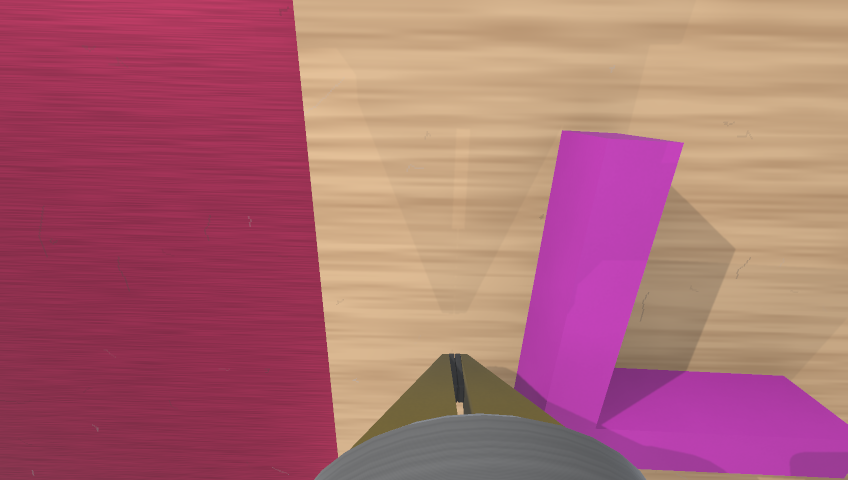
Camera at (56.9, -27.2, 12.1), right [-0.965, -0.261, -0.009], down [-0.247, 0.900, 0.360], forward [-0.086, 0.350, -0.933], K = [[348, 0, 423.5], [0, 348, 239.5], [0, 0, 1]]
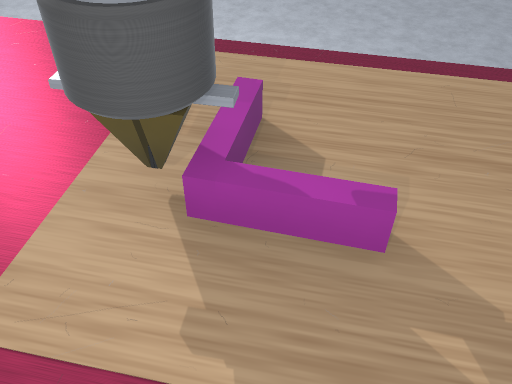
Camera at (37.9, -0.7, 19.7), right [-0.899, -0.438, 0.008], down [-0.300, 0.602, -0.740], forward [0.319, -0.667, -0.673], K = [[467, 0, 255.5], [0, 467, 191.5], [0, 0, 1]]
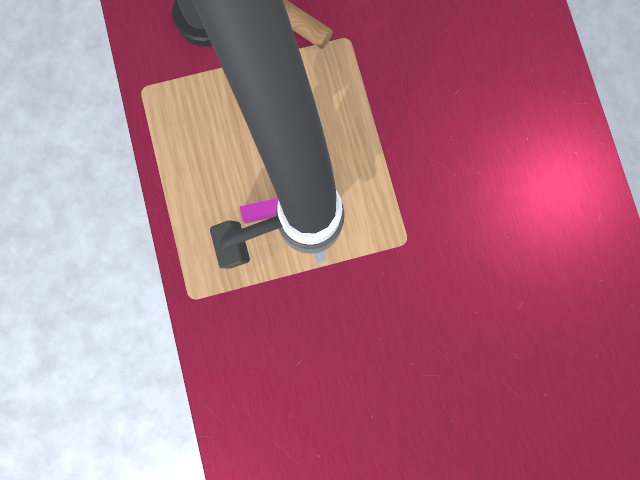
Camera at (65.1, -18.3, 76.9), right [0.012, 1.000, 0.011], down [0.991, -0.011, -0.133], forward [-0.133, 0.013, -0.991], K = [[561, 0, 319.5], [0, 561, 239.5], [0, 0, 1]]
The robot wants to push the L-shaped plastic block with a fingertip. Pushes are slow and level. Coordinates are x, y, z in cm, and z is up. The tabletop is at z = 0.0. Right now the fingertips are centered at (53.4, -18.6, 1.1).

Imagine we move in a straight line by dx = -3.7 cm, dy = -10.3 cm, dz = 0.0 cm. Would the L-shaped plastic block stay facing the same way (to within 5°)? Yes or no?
No

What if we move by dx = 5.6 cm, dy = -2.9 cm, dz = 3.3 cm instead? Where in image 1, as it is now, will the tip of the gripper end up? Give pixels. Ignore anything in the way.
(287, 312)
